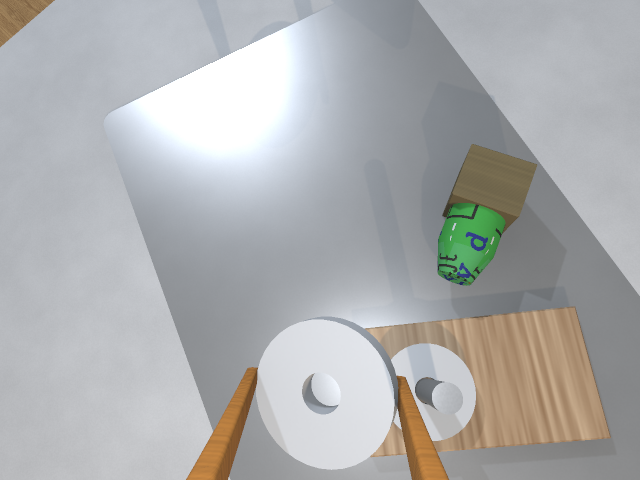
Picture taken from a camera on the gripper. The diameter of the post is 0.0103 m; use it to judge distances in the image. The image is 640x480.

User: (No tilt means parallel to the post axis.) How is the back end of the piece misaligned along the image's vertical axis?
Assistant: Tilted down
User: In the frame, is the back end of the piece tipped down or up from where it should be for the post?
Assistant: down
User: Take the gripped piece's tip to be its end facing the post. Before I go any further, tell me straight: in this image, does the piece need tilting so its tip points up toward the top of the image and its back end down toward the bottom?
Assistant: No
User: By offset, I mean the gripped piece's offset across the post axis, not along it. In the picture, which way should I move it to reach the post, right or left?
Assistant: right
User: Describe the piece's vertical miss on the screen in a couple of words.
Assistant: Too far up
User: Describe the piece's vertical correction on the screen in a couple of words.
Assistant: Move it down
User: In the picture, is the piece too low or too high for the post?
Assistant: It's too high in the picture.
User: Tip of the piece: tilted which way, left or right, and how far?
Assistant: 13° to the right
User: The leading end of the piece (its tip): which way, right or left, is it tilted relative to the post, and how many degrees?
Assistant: Right, 13°
